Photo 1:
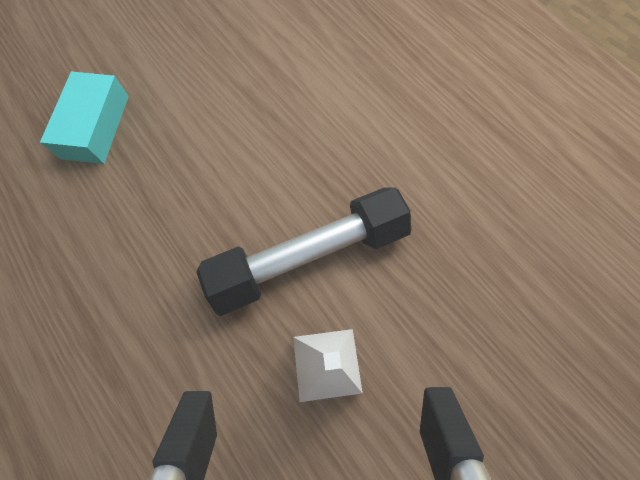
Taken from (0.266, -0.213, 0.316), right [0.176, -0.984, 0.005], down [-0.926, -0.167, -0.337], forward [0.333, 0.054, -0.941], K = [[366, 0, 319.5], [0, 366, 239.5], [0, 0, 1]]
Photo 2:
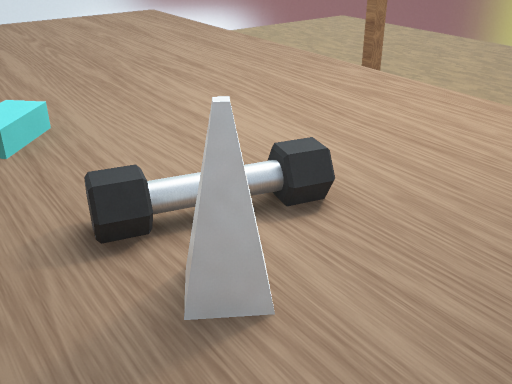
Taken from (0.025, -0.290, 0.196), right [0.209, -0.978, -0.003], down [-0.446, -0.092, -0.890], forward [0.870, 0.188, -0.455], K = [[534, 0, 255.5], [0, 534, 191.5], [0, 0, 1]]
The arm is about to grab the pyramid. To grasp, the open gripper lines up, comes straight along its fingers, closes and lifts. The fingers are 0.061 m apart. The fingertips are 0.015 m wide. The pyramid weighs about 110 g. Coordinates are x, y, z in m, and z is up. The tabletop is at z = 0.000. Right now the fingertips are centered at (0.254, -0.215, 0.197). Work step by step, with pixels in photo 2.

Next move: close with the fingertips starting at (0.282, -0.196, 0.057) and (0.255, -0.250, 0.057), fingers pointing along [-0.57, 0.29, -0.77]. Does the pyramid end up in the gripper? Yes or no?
Open fingertips: (189, 191) and (275, 225)
Their height above the table: 0.057 m
Way in: clear.
The fingers overlap it by 0.032 m from their tips.
Width at the pads: 0.041 m
Once gripped, the pads press on it about 20° from head-on.
Weight: about 110 g
Center of mass: (225, 239)
The pads can hold that.
Answer: Yes
